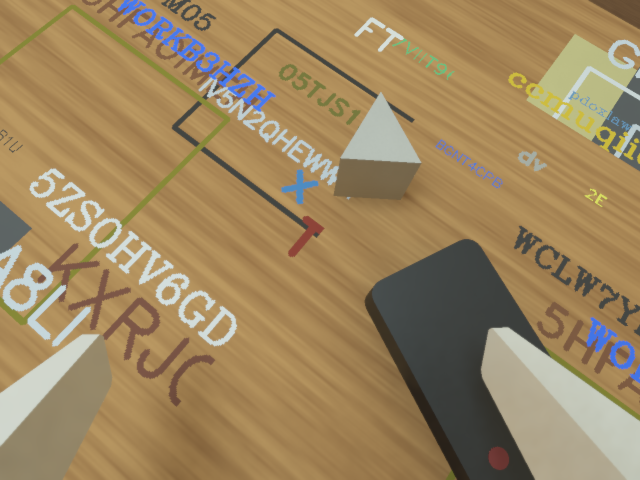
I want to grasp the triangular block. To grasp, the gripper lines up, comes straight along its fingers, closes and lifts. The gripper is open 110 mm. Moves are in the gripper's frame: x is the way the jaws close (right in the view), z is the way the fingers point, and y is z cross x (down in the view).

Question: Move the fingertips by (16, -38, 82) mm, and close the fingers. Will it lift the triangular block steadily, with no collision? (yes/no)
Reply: yes

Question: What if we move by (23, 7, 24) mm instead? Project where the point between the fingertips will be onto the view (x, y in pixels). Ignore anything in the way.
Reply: (364, 325)
